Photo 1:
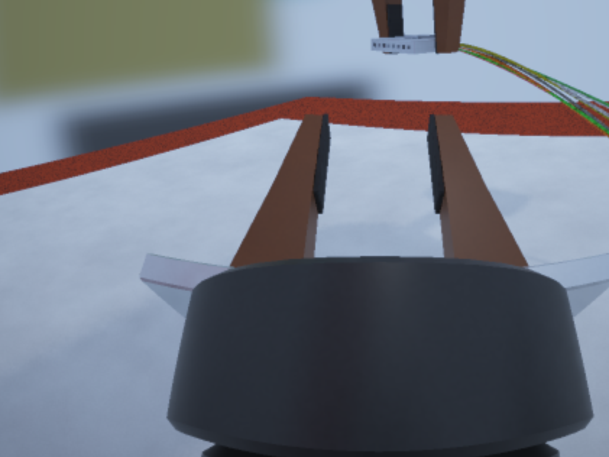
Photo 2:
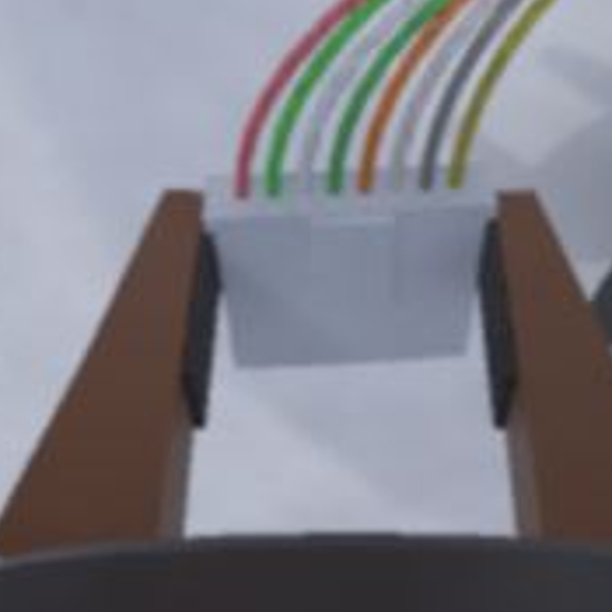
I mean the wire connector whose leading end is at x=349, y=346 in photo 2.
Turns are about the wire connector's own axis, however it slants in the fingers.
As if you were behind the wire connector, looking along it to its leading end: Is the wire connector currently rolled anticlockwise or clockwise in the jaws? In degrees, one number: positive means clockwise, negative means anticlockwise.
-4
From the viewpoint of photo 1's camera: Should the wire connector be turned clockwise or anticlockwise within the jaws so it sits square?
anticlockwise
